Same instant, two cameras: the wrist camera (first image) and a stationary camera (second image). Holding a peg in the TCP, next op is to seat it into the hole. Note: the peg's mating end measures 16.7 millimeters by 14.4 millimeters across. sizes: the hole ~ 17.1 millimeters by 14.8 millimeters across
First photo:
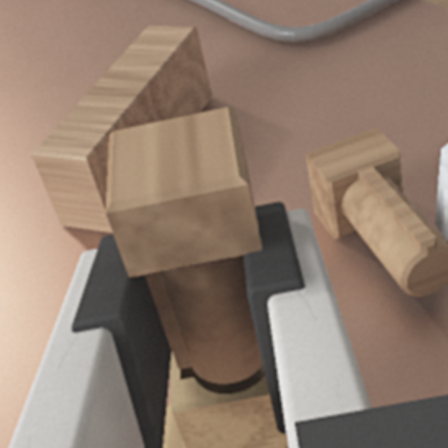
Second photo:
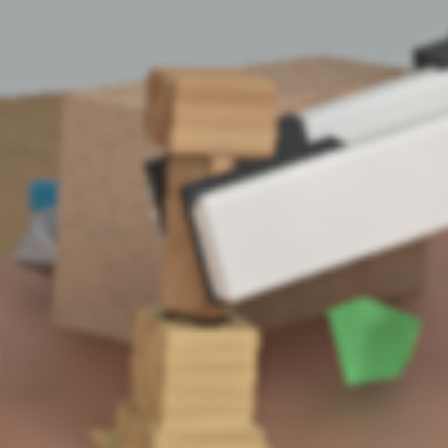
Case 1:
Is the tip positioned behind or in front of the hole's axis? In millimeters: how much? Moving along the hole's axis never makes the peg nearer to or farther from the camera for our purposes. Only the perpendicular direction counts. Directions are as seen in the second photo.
Behind, 0.1 mm
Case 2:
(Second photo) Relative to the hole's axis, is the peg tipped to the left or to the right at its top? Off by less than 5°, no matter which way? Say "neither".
neither
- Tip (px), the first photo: (230,355)
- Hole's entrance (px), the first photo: (231,361)
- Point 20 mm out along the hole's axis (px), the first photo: (209,285)
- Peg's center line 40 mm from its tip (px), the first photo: (181,184)
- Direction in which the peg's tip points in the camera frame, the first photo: [0.20, 0.75, 0.63]
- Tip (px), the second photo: (196,308)
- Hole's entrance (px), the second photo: (196,317)
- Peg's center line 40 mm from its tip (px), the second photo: (210,105)
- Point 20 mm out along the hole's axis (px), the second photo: (202,217)
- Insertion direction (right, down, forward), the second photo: [-0.06, 0.97, 0.24]
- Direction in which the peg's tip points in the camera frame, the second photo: [-0.06, 0.97, 0.24]
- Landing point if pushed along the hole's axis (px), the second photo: (196,317)
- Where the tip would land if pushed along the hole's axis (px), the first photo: (231,362)
